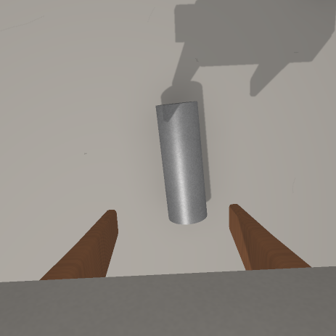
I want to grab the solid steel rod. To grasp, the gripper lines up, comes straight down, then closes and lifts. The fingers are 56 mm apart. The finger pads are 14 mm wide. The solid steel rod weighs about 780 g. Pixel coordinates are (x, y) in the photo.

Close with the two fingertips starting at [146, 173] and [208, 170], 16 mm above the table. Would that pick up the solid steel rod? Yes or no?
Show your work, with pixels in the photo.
Way in: clear.
The fingers overlap it by 19 mm from their tips.
Width at the pads: 35 mm
Once gripped, the pads press on it head-on.
Weight: about 780 g
Center of mass: [182, 162], 9 mm horizontally from the middle of where it's gripped
The pads can hold that.
Answer: Yes
